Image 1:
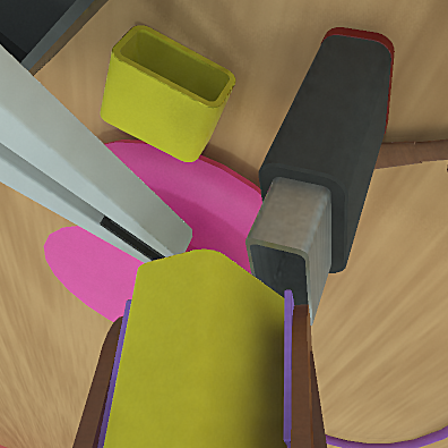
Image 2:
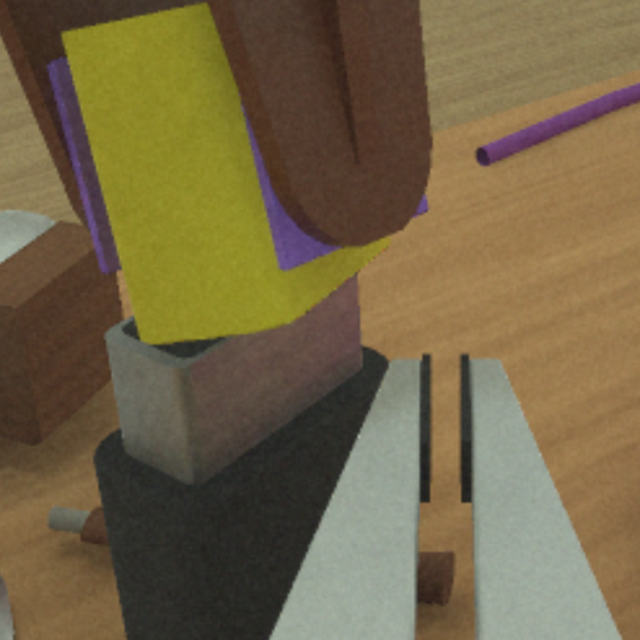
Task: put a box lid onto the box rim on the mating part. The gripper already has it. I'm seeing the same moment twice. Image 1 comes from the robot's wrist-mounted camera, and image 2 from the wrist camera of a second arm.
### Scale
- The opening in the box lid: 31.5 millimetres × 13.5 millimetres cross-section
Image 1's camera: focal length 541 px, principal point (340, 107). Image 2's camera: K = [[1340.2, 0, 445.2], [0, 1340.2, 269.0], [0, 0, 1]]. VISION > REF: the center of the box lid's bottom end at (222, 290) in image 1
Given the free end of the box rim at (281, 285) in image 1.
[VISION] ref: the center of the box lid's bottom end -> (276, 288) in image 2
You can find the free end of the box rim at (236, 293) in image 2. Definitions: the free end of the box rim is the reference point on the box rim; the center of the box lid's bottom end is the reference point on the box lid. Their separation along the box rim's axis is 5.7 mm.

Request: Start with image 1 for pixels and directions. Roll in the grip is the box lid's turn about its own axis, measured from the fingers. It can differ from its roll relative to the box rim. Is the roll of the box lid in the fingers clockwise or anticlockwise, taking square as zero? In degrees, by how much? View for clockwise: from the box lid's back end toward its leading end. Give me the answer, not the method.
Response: Anticlockwise, 22.1°
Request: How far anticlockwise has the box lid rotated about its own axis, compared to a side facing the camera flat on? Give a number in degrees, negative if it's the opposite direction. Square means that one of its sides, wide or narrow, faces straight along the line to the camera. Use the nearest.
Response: 33.6
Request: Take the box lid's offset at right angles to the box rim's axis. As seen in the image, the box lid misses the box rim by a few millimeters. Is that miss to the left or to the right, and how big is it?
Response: To the left, 10.7 mm
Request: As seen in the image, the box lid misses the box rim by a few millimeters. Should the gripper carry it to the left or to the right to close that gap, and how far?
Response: To the right, 10.7 mm
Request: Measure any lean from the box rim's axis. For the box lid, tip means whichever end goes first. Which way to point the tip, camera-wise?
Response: Away from the camera.
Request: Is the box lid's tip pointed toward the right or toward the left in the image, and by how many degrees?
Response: Toward the left, 19.5°
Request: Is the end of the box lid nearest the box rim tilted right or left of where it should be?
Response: left
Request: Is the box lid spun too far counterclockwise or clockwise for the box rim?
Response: Counterclockwise
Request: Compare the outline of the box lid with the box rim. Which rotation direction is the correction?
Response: Clockwise
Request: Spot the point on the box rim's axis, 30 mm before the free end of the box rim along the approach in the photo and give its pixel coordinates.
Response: (222, 442)
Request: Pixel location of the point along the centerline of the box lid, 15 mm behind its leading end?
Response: (216, 370)
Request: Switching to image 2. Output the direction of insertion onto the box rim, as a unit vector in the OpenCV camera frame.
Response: [0.02, 0.87, 0.49]
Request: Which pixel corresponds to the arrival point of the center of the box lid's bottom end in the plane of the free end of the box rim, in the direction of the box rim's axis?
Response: (280, 333)
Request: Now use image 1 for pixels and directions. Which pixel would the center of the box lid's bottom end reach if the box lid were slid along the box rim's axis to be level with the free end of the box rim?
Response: (234, 265)
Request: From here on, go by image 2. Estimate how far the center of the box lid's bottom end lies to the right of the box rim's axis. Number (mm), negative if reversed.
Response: 4.5
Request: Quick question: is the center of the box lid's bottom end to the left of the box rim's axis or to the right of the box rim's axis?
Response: Right
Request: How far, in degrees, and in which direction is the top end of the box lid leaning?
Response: 7.3° to the left
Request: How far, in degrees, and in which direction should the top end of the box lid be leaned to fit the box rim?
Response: 7.3° to the right
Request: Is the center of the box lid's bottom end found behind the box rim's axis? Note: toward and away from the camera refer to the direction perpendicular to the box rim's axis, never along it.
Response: No
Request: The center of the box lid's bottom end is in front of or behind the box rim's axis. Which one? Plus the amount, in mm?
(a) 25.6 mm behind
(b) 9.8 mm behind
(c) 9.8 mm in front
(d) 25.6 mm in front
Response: c
